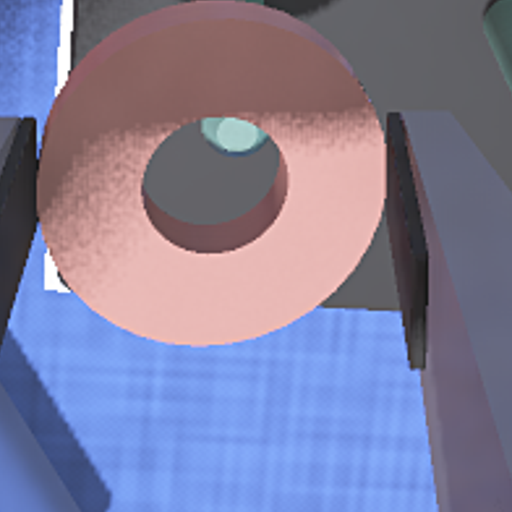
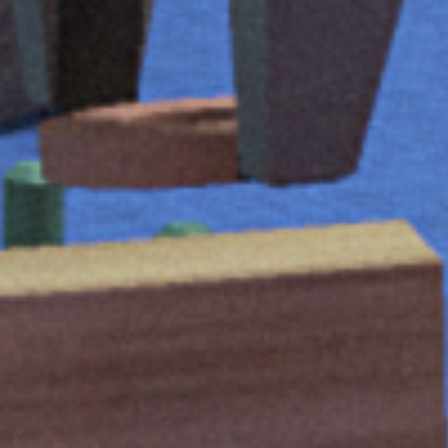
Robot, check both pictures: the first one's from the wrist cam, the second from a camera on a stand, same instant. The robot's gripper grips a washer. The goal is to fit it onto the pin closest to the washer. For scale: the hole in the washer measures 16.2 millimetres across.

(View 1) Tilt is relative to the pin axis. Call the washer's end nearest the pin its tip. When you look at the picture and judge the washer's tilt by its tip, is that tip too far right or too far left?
The tip is too far left.
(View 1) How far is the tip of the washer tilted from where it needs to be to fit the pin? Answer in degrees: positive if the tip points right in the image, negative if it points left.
-6°
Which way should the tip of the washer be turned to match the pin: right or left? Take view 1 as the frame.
Right
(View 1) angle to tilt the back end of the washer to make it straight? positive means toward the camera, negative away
-4°
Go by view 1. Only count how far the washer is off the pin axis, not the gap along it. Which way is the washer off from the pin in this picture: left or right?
left
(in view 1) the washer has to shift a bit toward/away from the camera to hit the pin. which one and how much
away, 1.2 mm
